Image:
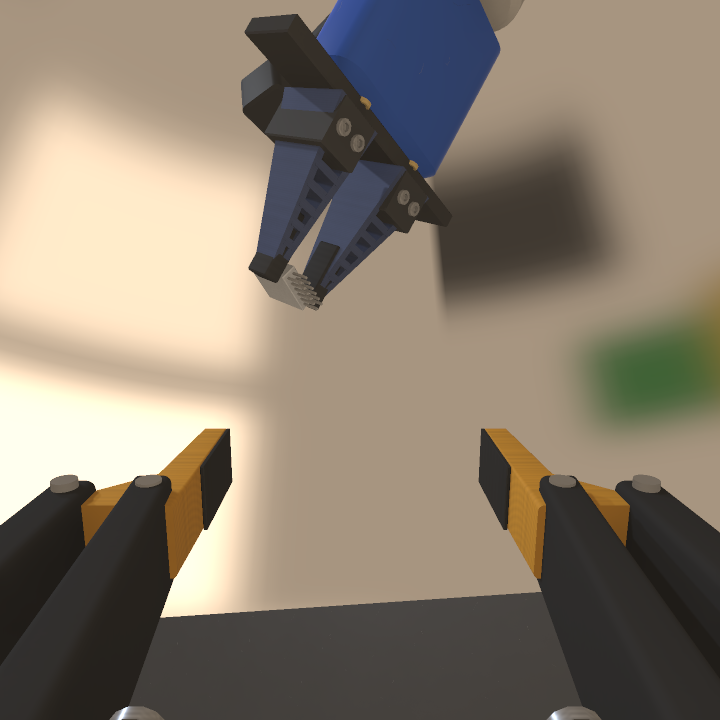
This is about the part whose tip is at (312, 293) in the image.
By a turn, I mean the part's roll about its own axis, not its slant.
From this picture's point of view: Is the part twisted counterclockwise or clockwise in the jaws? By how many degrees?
Clockwise, 20°
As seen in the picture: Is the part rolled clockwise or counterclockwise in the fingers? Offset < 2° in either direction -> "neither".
Clockwise
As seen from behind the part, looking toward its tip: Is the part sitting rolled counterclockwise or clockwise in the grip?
Counterclockwise
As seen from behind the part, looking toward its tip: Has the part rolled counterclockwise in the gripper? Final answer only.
Yes
